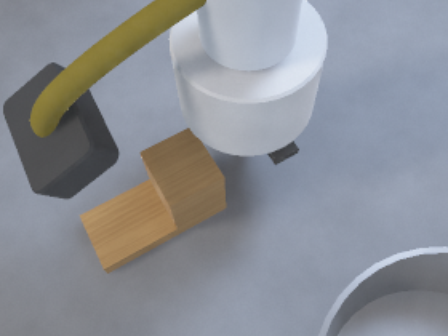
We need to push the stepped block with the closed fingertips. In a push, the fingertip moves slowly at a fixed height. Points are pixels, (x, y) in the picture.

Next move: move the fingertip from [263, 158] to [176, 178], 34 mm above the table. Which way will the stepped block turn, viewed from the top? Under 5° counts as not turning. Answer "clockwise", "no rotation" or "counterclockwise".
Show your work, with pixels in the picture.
In the picture, it goes mostly left.
The center of mass is at [172, 191]. Projected to the push's height, it's at [170, 184].
The push's line passes through the center of mass.
Pushing left, through the center of mass, slides it with almost no turn.
Answer: no rotation
